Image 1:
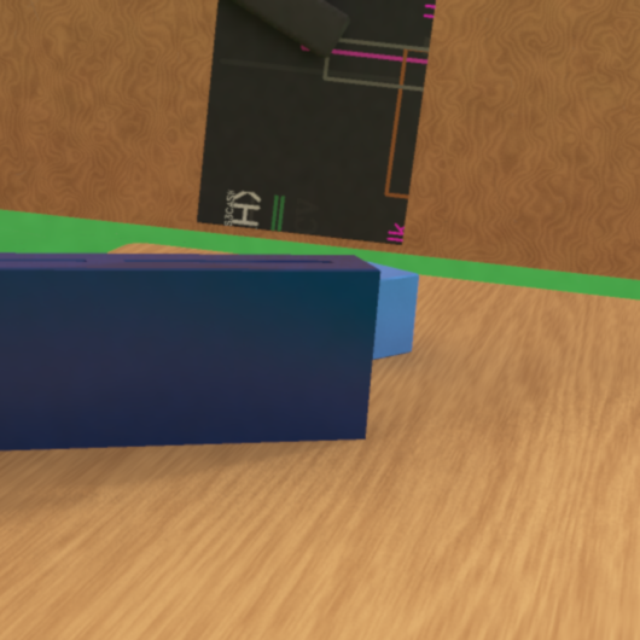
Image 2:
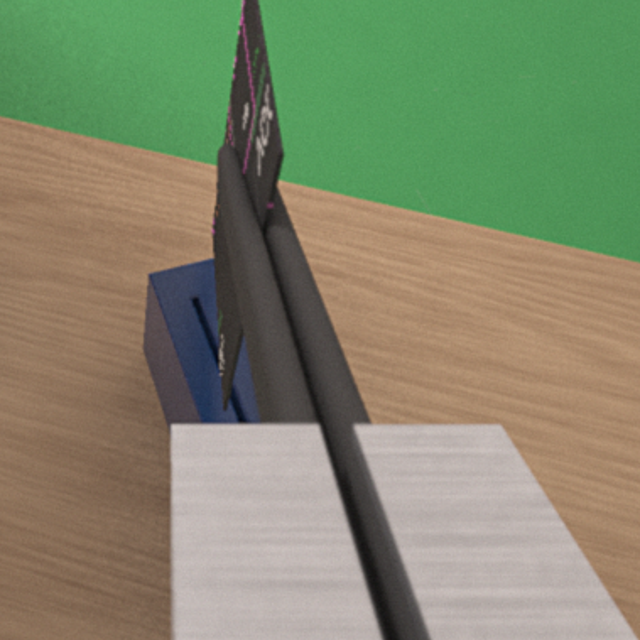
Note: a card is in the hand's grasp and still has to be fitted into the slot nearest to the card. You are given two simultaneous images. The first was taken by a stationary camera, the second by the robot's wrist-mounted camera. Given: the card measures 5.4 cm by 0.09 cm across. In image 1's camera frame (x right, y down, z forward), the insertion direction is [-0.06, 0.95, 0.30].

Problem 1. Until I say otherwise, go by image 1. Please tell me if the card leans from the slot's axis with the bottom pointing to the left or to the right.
left
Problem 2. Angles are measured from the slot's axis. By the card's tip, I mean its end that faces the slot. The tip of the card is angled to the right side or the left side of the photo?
It is angled to the left side.
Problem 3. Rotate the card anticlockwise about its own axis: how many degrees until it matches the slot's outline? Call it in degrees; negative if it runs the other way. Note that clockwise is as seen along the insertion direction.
+18
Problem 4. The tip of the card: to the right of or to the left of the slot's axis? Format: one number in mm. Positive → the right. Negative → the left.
+18
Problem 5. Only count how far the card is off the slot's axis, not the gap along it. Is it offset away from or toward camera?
Away
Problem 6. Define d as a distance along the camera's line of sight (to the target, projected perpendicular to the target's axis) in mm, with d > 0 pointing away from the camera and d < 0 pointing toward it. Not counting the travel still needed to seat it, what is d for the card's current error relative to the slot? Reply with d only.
3
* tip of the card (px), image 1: (299, 233)
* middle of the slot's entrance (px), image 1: (230, 261)
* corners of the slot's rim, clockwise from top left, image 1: (127, 259), (327, 261), (329, 262), (128, 261)
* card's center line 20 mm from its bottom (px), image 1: (308, 156)
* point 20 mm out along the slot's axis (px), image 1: (234, 184)
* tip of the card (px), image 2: (218, 311)
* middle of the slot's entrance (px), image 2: (230, 388)
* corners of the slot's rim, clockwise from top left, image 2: (192, 298), (198, 297), (277, 496), (269, 499)
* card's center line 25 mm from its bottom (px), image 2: (228, 253)
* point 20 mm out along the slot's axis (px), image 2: (241, 352)
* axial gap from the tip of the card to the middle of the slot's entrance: 8 mm
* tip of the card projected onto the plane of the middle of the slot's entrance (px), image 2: (215, 325)
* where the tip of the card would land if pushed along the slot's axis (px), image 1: (296, 263)
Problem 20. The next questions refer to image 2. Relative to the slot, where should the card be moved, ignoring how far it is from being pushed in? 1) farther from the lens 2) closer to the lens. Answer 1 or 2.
2
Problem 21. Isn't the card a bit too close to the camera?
No
